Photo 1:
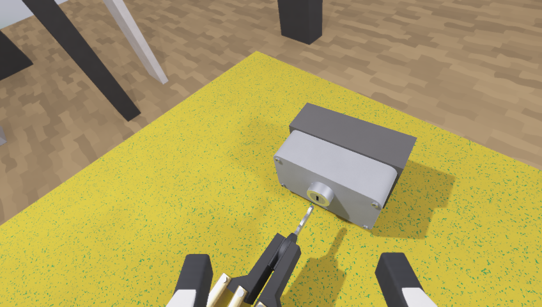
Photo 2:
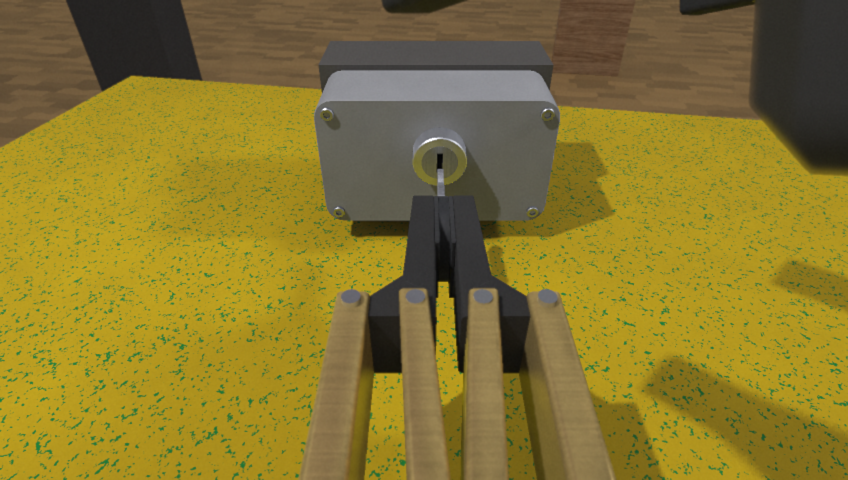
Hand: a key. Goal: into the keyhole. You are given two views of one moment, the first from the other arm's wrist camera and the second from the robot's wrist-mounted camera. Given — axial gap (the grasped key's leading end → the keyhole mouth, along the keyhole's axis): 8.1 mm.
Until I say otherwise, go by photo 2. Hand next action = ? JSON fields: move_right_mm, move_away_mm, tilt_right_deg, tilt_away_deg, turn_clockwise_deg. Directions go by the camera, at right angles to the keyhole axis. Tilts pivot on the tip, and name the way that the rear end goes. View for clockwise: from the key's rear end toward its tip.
{"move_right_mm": 0.0, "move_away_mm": 0.1, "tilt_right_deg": 0, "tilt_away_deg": 0, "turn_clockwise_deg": 0}
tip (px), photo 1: (312, 206)
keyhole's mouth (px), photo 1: (317, 198)
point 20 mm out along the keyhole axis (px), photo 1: (305, 218)
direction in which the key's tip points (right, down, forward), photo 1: [0.56, -0.71, 0.43]
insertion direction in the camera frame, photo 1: [0.55, -0.71, 0.43]
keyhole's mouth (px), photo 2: (439, 163)
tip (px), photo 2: (440, 173)
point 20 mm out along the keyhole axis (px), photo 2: (441, 190)
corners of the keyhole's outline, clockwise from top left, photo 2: (436, 153), (442, 153), (442, 172), (436, 172)
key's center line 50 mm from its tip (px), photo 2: (443, 258)
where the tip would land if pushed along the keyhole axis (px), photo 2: (439, 162)
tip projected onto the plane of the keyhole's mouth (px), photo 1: (317, 198)
